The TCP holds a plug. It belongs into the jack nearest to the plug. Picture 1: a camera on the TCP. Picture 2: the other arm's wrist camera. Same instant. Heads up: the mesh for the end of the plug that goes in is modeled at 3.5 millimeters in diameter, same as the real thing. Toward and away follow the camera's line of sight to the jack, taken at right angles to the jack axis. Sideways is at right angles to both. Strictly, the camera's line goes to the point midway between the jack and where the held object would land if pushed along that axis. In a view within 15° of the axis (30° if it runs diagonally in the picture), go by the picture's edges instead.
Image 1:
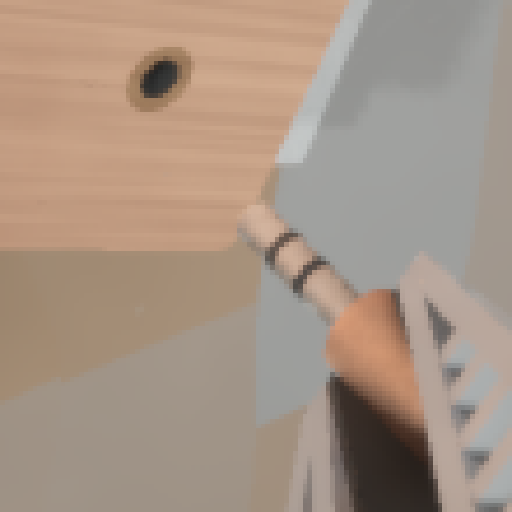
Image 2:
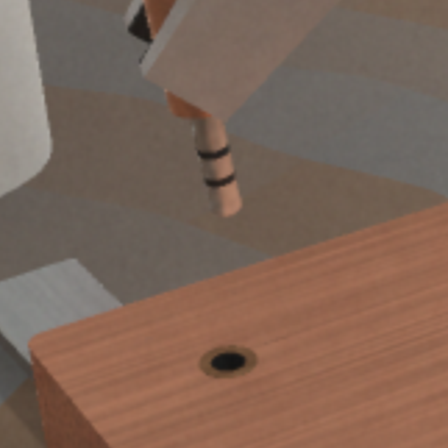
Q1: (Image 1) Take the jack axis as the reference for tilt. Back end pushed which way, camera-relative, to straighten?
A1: Toward the camera.

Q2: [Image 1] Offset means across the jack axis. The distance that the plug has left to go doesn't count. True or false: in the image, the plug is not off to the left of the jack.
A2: False

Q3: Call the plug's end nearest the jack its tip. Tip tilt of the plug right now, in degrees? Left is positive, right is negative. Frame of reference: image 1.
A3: +2.7°

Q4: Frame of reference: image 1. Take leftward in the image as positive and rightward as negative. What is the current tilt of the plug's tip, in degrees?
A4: 2.7°

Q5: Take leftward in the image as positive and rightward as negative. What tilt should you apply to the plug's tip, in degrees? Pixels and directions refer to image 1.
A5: -2.7°

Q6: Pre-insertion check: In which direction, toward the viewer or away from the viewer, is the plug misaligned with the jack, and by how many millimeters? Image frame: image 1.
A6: Toward the viewer, 1.4 mm

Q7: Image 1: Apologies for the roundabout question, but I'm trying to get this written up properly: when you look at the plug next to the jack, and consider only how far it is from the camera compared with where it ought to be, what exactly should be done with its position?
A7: Move it farther from the camera

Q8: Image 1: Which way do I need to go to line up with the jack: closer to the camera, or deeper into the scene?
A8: Deeper into the scene.
